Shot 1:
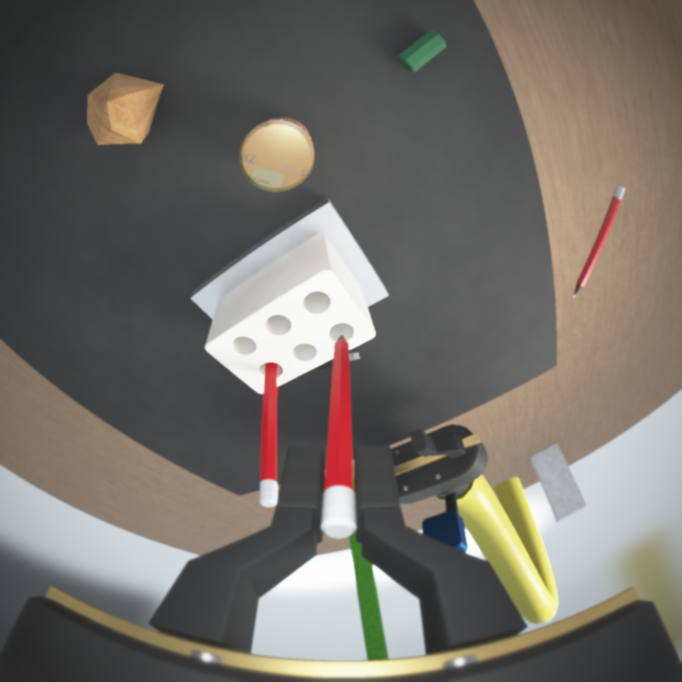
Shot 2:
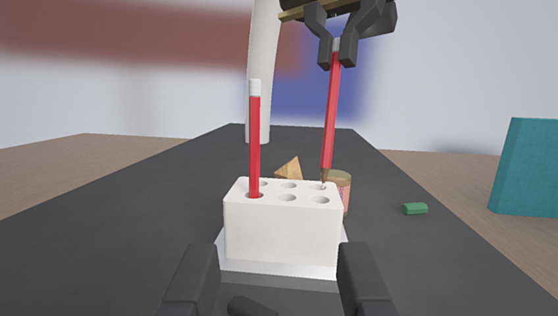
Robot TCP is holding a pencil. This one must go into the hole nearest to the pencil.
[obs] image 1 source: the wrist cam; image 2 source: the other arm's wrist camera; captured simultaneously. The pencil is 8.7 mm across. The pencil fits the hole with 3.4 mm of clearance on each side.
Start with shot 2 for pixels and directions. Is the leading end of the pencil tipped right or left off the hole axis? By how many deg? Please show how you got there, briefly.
Leading end at x=322, y=188
50 mm back along its center line: x=329, y=128
If it were straight, that would be at x=328, y=127
The difference has a component of 1.3 px right
At about 1.28 px/mm, that's 1.3 / 1.28 = 1.0 mm
Its back end leans asin(1.0 / 50) = 1° that way, so its leading end points left
Final answer: 1° left
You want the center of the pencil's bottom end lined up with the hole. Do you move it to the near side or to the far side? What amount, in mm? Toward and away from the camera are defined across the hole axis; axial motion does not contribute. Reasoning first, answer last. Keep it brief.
Shot 2: leading end at x=322, y=188, hole at x=319, y=199
Shot 1: leading end at x=341, y=334, hole at x=341, y=333
Let g be the gap along the axis, d the offset away from shot 2's camera, and s the offset to the right in shot 2
s ≈ 1.7 mm
In shot 2 it looks 8.8 mm out along the axis: 0.91 g + 0.4 d = 8.8
In shot 1 it looks 0.6 mm out along the axis: 0.65 g - 0.73 d - 0.22 s = 0.6
Solving: g = 7.4 mm, d = 5.2 mm
Final answer: 5.2 mm to the near side
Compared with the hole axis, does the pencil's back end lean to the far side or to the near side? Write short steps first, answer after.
If it were straight, the pencil would be seen about 69° from end-on
It's seen about 88° from end-on
Its back end leans 88 - 69 = 19° to the far side, so its leading end points to the near side
Final answer: far side
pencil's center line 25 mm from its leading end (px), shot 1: x=341, y=353
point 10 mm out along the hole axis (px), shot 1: x=343, y=344
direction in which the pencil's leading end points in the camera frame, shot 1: [0.01, -0.40, 0.92]
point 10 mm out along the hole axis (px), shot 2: x=320, y=187
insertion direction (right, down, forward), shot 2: [-0.03, 0.96, 0.26]
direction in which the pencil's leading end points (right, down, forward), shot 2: [-0.12, 0.99, -0.07]
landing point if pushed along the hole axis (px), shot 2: x=322, y=196
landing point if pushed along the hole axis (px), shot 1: x=340, y=326
